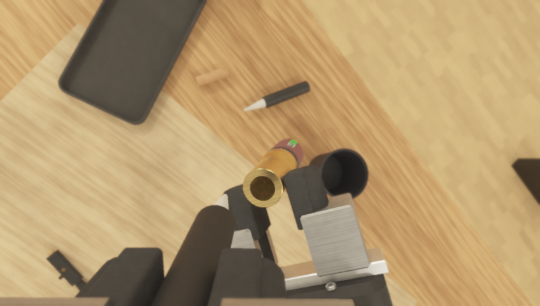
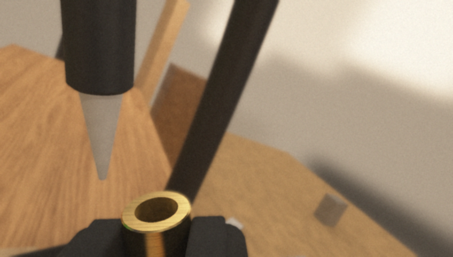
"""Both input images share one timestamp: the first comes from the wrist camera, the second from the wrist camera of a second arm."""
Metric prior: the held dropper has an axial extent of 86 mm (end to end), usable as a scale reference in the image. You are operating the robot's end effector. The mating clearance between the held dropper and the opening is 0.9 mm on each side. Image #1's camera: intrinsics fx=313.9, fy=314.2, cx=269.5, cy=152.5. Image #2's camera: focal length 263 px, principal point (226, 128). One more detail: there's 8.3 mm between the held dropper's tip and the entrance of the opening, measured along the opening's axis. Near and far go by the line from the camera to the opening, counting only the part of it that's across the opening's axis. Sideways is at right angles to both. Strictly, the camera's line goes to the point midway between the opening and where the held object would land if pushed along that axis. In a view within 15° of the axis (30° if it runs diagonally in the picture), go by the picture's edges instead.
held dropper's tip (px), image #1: (225, 196)
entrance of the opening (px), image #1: (262, 188)
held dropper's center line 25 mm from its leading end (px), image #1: (216, 220)
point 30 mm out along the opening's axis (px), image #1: (244, 212)
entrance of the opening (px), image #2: (156, 208)
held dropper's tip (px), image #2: (102, 178)
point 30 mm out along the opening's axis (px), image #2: (145, 103)
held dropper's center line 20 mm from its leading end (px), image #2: (101, 111)
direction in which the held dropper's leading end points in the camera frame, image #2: [-0.18, 0.90, 0.40]
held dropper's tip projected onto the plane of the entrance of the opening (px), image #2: (106, 203)
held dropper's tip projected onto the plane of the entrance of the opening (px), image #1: (231, 190)
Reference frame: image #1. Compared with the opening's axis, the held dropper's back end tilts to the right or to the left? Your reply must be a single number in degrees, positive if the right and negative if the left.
12
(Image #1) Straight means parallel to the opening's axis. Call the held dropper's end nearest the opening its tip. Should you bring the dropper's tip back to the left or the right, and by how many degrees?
The right, 12°
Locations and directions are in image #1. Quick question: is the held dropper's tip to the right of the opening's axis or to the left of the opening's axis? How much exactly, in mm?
15 mm left
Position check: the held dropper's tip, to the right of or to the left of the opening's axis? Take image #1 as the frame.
left
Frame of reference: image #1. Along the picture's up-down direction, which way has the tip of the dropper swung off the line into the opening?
Upward
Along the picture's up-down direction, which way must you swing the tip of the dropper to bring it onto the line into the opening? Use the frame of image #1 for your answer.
Downward
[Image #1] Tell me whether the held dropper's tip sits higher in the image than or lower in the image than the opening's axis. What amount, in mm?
2 mm lower
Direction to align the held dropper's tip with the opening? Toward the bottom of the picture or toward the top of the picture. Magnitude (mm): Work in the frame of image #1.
2 mm up
